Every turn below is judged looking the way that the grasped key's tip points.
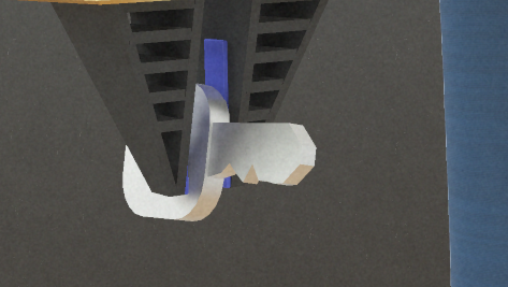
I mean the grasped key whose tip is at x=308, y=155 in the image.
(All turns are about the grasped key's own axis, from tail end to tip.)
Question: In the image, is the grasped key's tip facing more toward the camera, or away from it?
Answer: Toward
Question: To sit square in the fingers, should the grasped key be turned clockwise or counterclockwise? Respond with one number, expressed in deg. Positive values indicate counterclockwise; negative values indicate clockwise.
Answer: -13
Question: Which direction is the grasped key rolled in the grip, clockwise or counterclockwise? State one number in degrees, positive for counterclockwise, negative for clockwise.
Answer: 13
